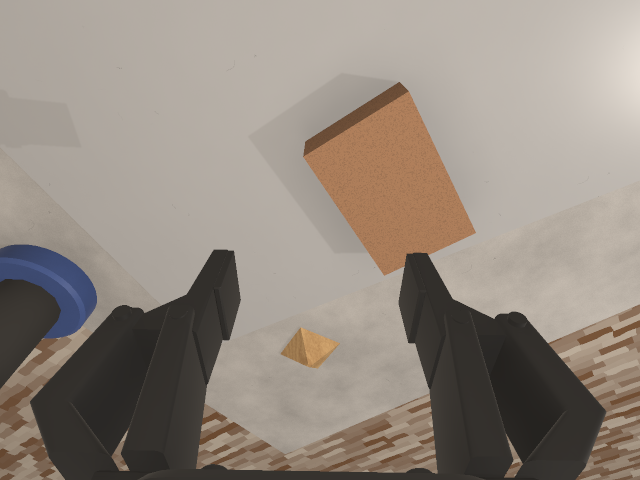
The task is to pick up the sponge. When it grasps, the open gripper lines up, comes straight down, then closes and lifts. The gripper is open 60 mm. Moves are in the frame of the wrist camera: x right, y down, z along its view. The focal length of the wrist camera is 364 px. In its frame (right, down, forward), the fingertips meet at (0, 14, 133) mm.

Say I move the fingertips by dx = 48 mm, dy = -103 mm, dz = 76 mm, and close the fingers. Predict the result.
It slips out as the fingers close.
